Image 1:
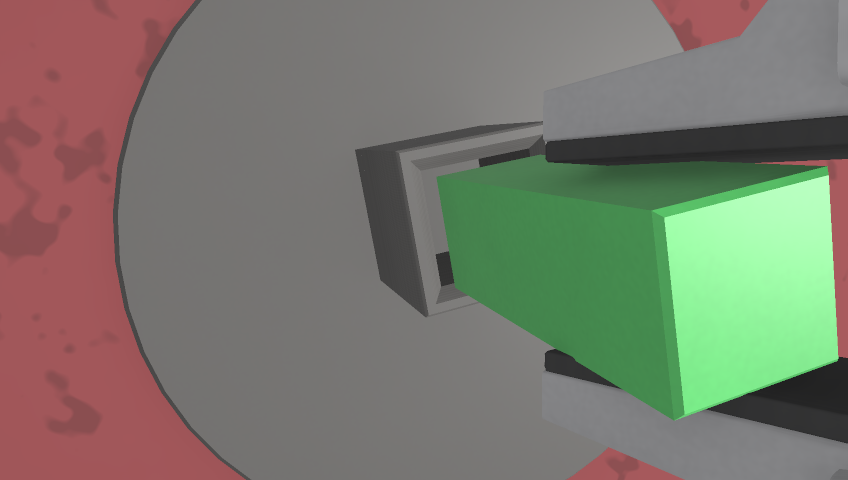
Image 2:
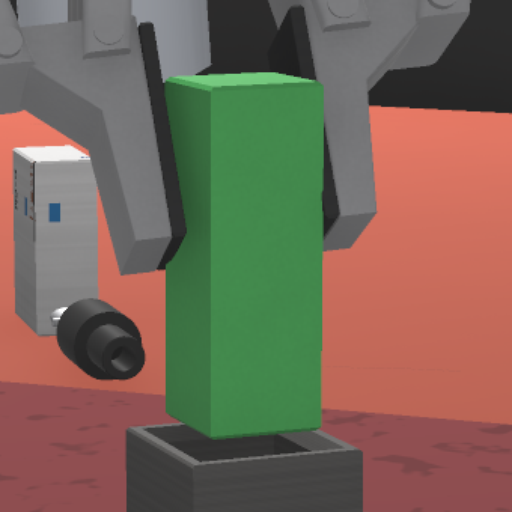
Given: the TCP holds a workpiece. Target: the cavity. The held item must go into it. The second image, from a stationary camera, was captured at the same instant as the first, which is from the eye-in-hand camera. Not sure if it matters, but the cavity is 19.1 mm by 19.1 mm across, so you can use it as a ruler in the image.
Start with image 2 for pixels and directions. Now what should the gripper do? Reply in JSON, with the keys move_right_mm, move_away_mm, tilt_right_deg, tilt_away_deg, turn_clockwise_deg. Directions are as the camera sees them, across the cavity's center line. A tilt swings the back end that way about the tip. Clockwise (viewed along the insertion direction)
{"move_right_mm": -0.1, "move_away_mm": 0.0, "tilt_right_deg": 0, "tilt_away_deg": 0, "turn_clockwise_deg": 0}

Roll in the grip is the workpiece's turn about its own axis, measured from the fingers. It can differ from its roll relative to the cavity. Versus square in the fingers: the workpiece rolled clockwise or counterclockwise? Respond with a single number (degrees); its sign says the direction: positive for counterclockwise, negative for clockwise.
12

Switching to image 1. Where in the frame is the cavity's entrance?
(490, 218)

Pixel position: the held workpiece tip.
(496, 220)

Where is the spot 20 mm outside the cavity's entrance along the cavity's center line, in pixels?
(552, 234)

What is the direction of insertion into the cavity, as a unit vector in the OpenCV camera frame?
[-0.31, -0.13, 0.94]

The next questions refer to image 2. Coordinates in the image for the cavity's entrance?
(241, 438)

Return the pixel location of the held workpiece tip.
(242, 423)

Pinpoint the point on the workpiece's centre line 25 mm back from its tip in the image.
(242, 258)

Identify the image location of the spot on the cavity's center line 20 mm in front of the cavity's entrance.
(241, 306)

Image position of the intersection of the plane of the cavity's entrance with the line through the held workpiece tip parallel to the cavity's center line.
(242, 438)

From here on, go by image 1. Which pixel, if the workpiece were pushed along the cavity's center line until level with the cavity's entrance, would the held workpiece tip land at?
(490, 218)
